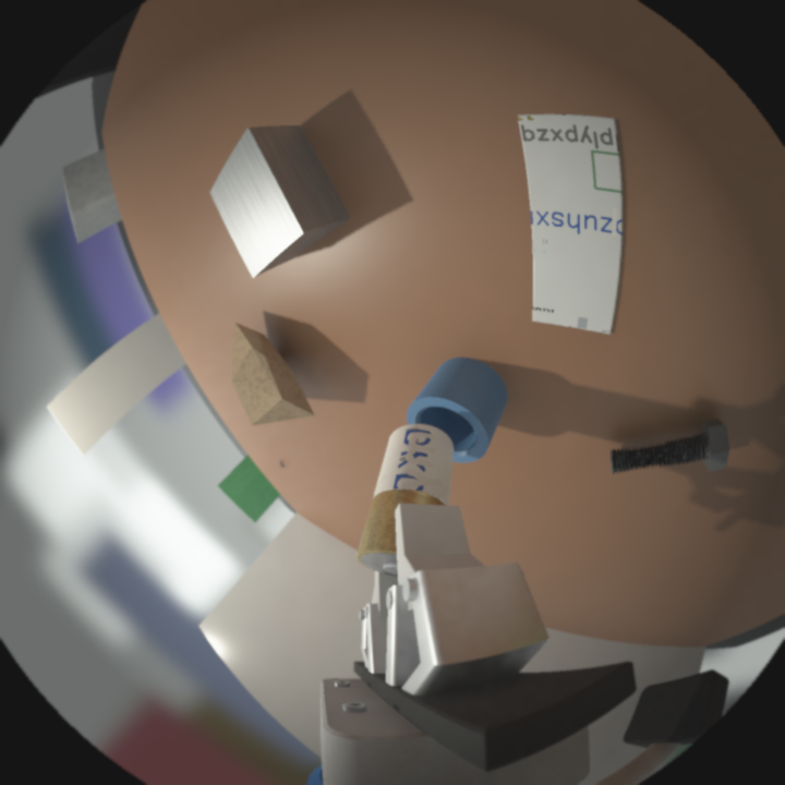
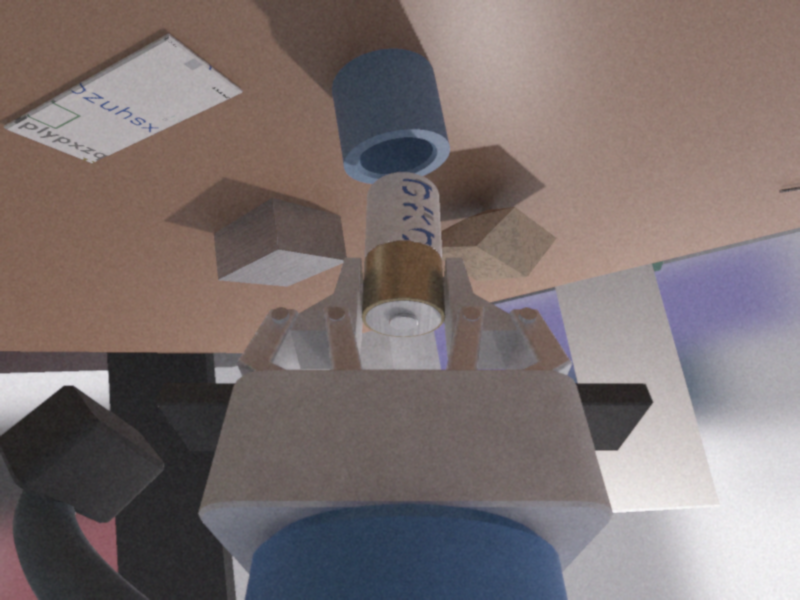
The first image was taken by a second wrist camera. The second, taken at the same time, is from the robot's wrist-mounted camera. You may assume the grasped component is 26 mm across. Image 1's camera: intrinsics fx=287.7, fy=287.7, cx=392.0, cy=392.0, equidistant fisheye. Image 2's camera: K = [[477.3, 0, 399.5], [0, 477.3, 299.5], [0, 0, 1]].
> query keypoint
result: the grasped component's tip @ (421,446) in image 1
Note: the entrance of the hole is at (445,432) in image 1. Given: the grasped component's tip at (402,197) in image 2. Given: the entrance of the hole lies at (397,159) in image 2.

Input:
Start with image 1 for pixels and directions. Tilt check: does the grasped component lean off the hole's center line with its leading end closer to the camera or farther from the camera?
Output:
Farther

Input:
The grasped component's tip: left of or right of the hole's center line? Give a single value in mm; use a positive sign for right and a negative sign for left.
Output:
-5.7

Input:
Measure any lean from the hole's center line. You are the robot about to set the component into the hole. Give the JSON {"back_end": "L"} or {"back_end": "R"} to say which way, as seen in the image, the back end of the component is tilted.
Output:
{"back_end": "R"}

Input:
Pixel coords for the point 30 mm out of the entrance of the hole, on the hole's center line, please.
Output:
(411,488)

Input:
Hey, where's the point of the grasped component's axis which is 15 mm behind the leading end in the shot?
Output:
(415,476)

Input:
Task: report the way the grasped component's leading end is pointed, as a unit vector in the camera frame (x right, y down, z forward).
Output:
[0.19, -0.61, 0.77]

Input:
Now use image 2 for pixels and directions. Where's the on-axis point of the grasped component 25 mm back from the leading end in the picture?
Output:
(403,254)

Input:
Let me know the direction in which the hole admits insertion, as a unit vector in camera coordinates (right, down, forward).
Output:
[-0.17, -0.97, 0.19]

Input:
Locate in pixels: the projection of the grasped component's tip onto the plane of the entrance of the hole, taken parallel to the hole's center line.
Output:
(397,167)

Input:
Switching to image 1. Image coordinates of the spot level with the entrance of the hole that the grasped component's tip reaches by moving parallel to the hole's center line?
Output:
(434,426)

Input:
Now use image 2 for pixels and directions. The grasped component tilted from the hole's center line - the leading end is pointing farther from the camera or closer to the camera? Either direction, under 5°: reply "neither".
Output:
Farther

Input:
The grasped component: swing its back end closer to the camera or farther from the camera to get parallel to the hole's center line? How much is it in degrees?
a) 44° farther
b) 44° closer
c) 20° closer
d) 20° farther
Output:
d
